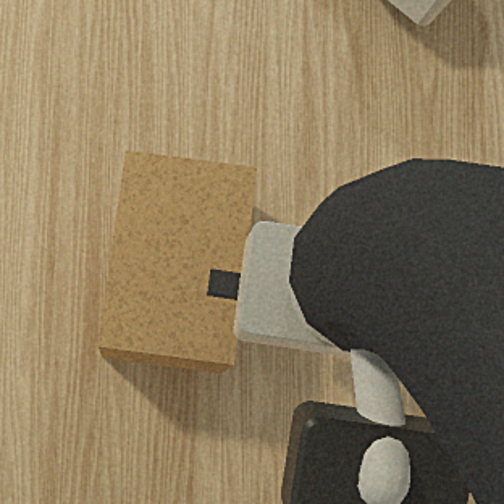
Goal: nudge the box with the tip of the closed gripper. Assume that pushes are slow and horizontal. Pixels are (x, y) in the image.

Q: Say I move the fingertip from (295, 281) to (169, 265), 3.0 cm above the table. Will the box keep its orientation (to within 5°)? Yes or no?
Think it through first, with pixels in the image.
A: In the image, it goes mostly left.
The center of mass is at (176, 266).
The push's line passes through the center of mass.
Pushing left, through the center of mass, slides it with almost no turn.
Answer: Yes
